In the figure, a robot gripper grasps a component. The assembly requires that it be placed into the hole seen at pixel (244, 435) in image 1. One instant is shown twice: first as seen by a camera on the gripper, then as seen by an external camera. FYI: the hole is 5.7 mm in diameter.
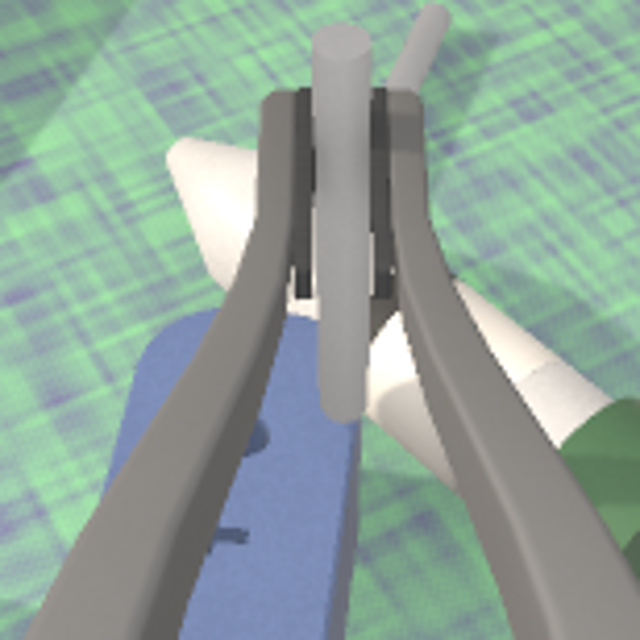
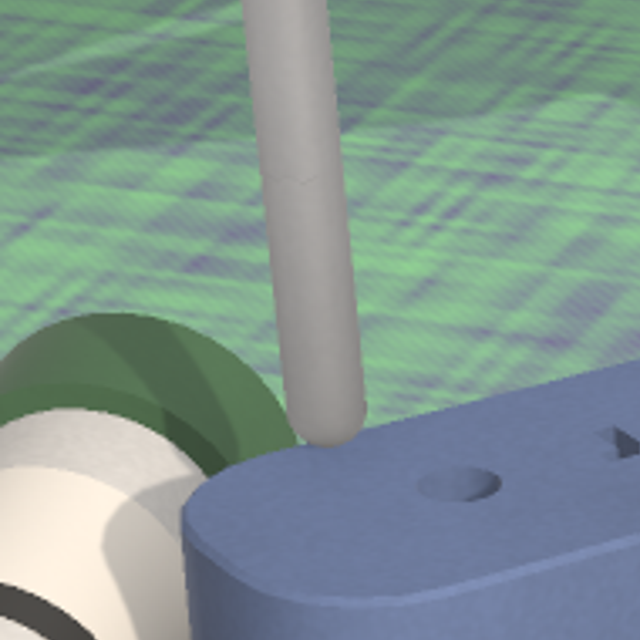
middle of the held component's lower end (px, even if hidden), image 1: (344, 413)
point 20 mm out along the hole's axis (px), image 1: (237, 313)
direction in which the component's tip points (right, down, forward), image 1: [-0.02, 0.75, 0.66]
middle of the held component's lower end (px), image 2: (330, 442)
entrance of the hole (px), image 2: (459, 484)
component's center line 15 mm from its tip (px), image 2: (308, 240)
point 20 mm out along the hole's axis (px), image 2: (441, 206)
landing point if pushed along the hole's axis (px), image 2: (330, 445)
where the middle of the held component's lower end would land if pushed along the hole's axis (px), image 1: (344, 414)

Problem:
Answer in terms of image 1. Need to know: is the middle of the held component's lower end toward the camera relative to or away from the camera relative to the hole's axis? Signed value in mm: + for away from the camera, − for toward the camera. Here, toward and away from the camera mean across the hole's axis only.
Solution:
2

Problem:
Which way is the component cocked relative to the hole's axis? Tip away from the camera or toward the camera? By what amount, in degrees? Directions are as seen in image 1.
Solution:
2 degrees toward

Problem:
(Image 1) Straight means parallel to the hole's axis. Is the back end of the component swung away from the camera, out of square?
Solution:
Yes

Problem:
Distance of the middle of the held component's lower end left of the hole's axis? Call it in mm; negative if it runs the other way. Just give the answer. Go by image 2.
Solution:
8

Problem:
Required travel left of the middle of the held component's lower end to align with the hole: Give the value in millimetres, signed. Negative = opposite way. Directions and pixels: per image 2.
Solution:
-8

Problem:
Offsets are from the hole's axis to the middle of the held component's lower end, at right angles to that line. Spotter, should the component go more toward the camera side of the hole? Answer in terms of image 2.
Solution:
Yes

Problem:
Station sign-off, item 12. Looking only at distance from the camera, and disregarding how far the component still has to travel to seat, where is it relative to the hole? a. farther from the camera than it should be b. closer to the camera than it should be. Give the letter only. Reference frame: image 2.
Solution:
a
